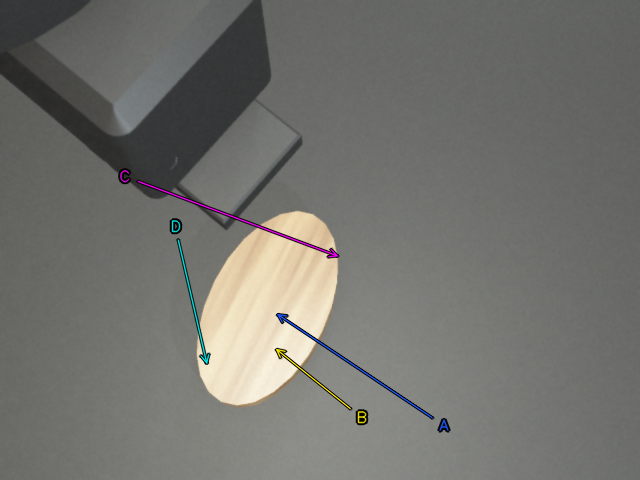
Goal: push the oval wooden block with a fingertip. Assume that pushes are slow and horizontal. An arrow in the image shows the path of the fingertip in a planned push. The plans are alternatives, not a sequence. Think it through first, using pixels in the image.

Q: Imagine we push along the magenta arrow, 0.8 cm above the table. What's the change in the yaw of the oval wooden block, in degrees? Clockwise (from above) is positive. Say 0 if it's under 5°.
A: Center of mass: (269, 309)
Path: (137, 181) to (337, 255)
Looking along the push, its line passes 2.7 cm left of the center of mass.
Pushing on the left turns it clockwise.
Answer: 43

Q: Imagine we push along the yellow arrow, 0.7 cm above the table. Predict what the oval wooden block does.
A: Center of mass: (269, 309)
Path: (350, 408) to (276, 349)
Looking along the push, its line passes 1.0 cm left of the center of mass.
Pushing on the left turns it clockwise.
Answer: It slides, and turns clockwise by about 10° (seen from above).
